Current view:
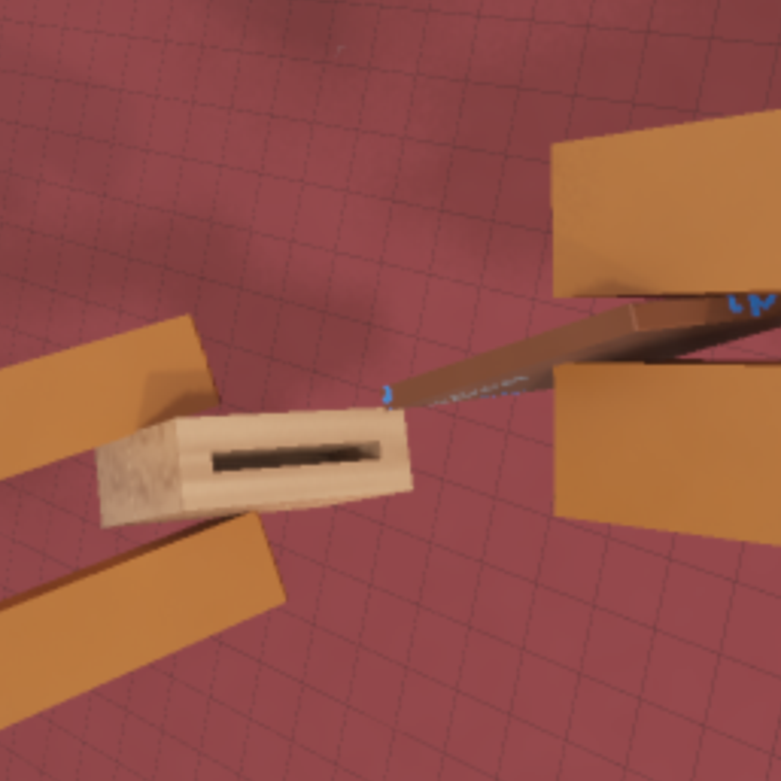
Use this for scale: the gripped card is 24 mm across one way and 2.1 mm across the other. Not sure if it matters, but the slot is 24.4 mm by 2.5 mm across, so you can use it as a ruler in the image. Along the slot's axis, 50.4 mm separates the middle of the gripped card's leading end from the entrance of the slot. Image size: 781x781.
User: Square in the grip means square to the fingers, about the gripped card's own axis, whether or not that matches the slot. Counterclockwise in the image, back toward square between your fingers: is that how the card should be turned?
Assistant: No
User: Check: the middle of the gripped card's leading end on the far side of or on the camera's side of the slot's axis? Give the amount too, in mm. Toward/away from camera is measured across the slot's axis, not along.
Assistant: 9.2 mm to the camera's side
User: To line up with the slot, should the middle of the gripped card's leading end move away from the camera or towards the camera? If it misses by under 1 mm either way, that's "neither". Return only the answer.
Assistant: away
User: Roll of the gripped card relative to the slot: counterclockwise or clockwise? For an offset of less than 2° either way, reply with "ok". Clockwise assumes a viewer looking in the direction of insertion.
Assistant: counterclockwise
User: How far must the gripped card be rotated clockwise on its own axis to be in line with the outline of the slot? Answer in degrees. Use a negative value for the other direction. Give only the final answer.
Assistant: 4
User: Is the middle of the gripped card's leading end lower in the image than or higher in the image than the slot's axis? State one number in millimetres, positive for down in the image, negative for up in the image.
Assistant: -2.3
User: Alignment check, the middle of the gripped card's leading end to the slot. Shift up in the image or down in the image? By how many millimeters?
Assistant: 2.3 mm down
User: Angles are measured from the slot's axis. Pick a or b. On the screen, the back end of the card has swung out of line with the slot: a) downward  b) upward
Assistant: b
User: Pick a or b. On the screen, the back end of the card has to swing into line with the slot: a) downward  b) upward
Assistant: a
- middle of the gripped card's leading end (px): (485, 386)
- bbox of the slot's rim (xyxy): [210, 440, 382, 472]
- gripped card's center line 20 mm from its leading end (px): (634, 340)
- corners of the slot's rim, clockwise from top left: (210, 451), (379, 440), (382, 459), (213, 472)
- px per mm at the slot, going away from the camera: 6.9
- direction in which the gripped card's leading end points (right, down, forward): [-0.58, 0.22, 0.78]
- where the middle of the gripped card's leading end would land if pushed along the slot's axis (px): (231, 453)
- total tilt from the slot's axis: 2°
